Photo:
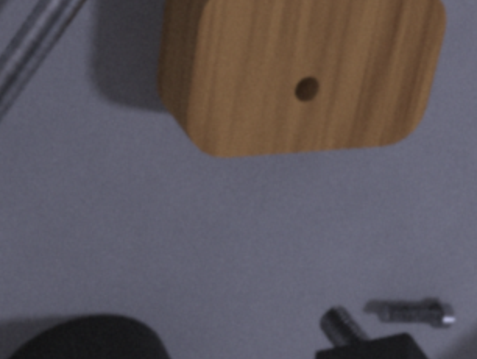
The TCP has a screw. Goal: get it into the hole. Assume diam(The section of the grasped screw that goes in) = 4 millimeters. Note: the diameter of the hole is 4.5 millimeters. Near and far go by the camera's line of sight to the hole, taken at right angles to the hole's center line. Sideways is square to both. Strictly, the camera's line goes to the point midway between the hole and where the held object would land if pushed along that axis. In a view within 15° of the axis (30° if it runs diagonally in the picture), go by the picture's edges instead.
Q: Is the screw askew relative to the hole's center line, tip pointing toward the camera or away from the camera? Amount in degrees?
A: 0°

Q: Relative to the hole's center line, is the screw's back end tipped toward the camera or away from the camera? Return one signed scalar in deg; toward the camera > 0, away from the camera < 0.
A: 0

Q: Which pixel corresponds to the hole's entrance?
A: (307, 89)

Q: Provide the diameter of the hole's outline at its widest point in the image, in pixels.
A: 27 px

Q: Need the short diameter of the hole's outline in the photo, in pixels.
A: 22 px

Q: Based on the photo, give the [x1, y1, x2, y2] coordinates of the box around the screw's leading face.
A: [318, 304, 347, 331]

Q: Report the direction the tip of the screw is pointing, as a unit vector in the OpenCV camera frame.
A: [-0.53, -0.41, 0.74]

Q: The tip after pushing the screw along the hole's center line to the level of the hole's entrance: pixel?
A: (212, 160)
